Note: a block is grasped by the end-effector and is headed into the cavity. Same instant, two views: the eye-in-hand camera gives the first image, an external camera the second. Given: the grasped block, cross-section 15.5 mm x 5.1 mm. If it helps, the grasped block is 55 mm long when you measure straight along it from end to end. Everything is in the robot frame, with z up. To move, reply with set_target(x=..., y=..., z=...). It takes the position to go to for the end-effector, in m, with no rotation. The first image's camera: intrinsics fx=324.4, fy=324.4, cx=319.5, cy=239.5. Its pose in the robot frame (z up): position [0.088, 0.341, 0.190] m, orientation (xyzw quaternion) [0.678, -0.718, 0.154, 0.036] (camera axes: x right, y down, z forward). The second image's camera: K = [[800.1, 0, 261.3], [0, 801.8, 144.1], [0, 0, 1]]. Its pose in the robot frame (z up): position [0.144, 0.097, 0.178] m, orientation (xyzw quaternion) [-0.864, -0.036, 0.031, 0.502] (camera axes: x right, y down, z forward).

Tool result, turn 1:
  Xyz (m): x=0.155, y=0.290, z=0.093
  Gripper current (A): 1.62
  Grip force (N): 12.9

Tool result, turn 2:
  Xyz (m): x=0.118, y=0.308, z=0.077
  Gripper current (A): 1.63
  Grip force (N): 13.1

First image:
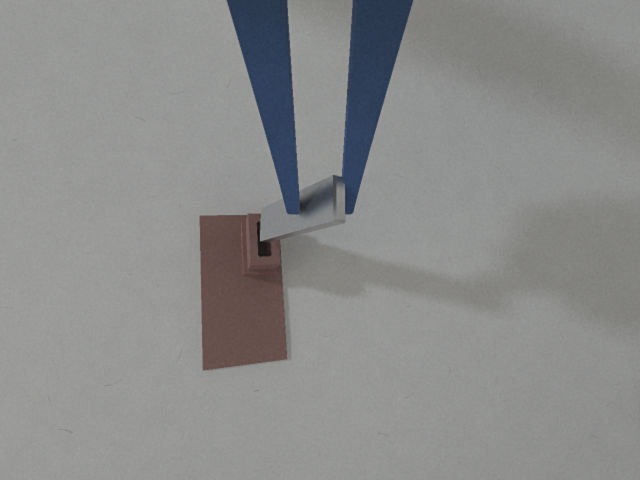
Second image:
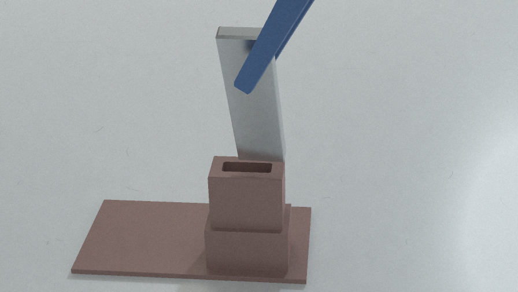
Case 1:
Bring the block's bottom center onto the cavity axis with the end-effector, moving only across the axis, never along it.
set_target(x=0.113, y=0.308, z=0.077)

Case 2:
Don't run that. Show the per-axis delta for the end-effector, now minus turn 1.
x=-0.037, y=0.018, z=-0.016
